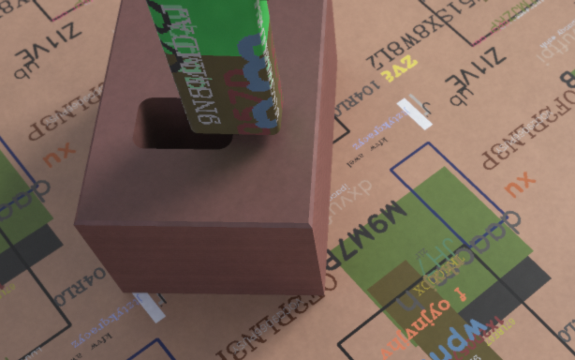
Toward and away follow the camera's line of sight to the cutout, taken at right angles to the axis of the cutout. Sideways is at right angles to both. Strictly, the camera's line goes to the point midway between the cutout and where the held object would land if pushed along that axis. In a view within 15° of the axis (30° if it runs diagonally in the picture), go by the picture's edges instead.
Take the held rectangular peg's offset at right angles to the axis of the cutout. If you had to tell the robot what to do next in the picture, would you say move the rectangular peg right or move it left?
I'd say move it left.
